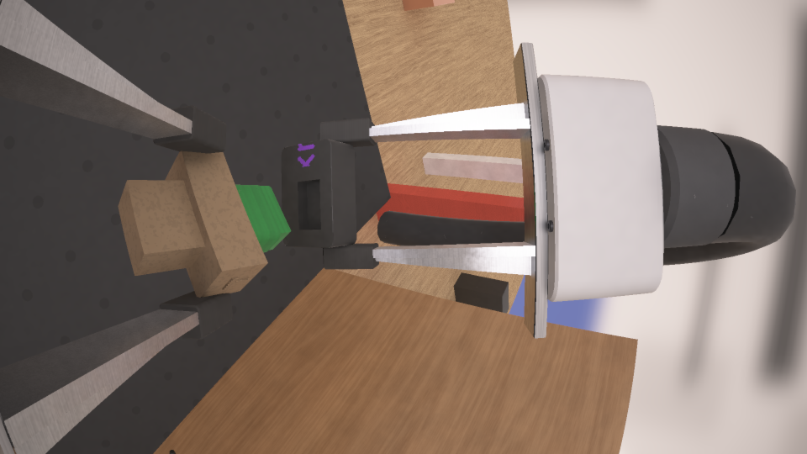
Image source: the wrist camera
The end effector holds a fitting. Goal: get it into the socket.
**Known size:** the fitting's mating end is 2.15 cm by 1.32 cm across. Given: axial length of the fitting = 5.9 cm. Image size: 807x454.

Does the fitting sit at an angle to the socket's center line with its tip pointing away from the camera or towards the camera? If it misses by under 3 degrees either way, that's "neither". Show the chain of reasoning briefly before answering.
If it were straight, the fitting would be seen about 48° from end-on
It's seen about 50° from end-on
Its tail end leans 50 - 48 = 2° away from the camera, so its tip points towards the camera
So: neither

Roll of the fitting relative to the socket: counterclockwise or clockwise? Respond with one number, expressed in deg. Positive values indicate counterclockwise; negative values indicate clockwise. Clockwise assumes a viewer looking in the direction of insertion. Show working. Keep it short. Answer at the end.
Across its tip, its midline runs from [263, 196] to [282, 239]
Matched to the socket, that would run from [271, 191] to [274, 243]
So it's rolled about 32° counterclockwise
So: 32

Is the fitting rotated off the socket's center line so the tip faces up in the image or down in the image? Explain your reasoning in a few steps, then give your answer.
Tip at [272, 217]
50 mm back along its center line: [156, 225]
If it were straight, that would be at [158, 221]
The difference has a component of 4.9 px down in the image
At about 3.25 px/mm, that's 4.9 / 3.25 = 1.5 mm
Its tail end leans asin(1.5 / 50) = 2° that way, so its tip points up in the image
So: Up

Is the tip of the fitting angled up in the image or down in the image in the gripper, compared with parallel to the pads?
Up

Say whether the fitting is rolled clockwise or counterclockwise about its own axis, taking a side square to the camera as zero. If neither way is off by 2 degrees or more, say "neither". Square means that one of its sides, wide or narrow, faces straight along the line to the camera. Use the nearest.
Counterclockwise

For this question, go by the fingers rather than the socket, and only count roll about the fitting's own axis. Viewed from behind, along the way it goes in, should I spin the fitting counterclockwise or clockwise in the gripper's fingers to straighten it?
clockwise
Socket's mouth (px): [308, 205]
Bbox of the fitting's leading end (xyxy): [256, 187, 291, 247]
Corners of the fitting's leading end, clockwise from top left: [271, 187], [291, 231], [274, 247], [256, 205]
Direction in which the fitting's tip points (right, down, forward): [0.49, -0.06, 0.87]
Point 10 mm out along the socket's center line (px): [293, 204]
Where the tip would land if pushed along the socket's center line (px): [308, 216]
